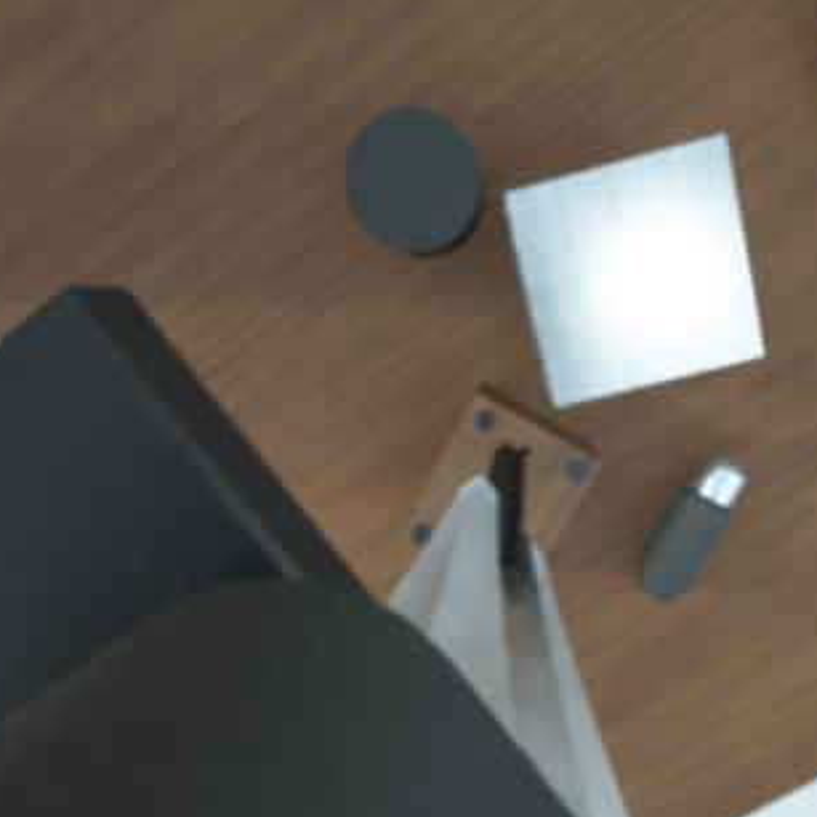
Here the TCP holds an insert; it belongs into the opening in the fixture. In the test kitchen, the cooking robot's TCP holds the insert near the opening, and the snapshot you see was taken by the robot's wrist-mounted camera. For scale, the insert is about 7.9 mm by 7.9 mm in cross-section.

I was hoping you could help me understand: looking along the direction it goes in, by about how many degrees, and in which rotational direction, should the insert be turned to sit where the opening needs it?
26° counterclockwise

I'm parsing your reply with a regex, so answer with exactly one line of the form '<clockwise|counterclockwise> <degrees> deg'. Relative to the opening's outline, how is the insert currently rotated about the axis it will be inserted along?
clockwise 26 deg

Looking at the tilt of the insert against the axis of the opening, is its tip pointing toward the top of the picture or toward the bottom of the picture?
up

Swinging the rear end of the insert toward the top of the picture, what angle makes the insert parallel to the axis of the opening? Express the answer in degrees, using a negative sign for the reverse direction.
4
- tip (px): (506, 458)
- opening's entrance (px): (512, 453)
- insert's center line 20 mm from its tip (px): (503, 481)
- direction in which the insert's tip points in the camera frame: [0.06, -0.28, 0.96]
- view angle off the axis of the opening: 13 degrees

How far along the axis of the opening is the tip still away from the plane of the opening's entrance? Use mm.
Unclear from nearly end-on: probably 0 to 12 mm. A side view would settle it.
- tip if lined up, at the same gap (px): (512, 456)
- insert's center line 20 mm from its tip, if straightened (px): (507, 476)
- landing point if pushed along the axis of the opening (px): (506, 455)
